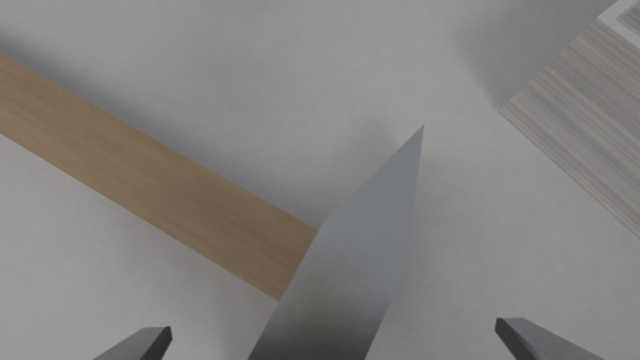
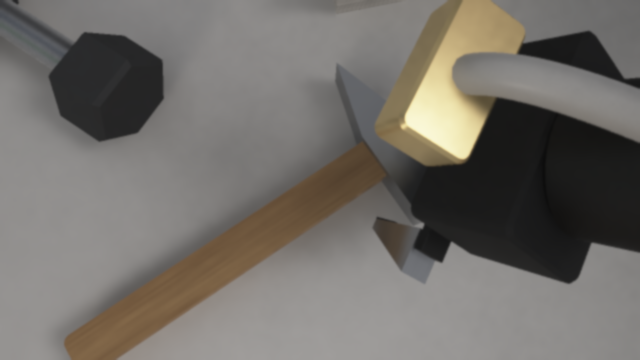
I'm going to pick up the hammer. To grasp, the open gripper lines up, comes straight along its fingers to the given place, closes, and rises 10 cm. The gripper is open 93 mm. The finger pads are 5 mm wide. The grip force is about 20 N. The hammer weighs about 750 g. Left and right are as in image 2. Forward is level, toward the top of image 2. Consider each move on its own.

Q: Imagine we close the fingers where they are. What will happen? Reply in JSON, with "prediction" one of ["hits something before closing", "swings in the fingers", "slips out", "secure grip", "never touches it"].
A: {"prediction": "never touches it"}

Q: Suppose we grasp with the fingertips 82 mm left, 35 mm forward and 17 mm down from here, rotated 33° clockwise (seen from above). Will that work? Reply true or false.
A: false

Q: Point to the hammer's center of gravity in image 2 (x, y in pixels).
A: (377, 164)
